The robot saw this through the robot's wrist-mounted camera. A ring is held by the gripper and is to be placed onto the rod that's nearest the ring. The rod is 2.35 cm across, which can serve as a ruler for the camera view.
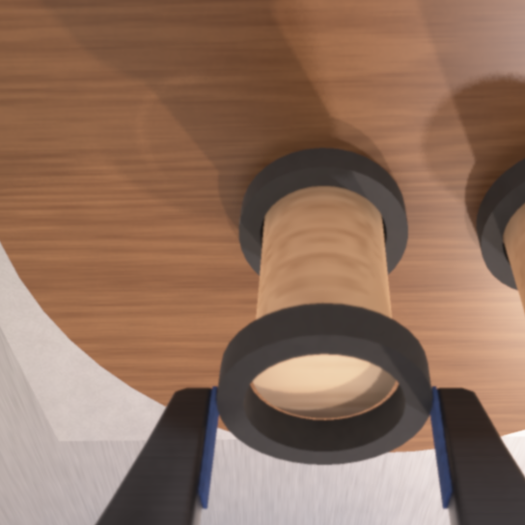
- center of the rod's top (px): (324, 375)
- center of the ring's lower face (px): (324, 374)
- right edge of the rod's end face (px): (396, 375)
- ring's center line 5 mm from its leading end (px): (324, 399)
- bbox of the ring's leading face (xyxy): [220, 302, 427, 432]
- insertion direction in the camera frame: [0.00, -0.72, 0.70]
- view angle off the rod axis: 51.2°
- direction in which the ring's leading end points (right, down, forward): [0.00, -0.72, 0.70]
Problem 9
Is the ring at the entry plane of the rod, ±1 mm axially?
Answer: yes
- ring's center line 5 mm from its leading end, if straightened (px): (324, 399)
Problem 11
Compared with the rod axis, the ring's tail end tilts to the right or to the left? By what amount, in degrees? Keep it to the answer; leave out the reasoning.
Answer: 0.0°
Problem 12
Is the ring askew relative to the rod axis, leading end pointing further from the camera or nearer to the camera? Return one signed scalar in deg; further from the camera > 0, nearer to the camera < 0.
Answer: 0.0
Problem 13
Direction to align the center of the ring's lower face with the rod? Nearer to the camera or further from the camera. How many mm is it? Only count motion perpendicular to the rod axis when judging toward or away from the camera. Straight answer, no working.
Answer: 0.6 mm further
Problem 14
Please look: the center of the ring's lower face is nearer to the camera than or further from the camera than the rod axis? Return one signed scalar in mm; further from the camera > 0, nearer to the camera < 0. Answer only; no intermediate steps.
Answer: -0.6
